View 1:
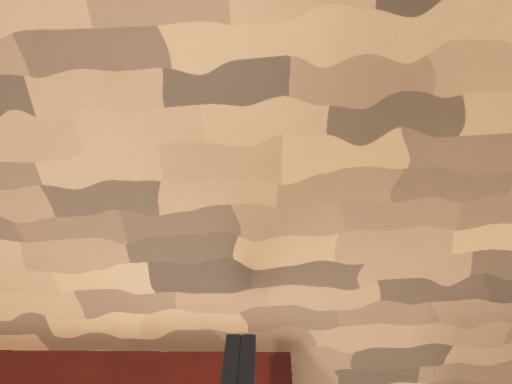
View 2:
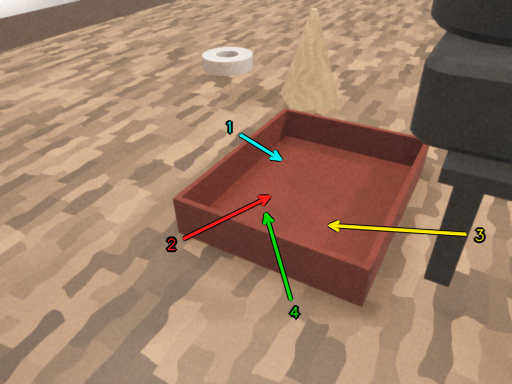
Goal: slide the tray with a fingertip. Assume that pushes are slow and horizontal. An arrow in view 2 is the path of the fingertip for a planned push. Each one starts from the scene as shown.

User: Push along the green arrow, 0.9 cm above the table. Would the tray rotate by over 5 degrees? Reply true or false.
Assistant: true

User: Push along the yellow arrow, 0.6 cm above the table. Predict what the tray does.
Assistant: It slides, and turns clockwise by about 20° (seen from above).
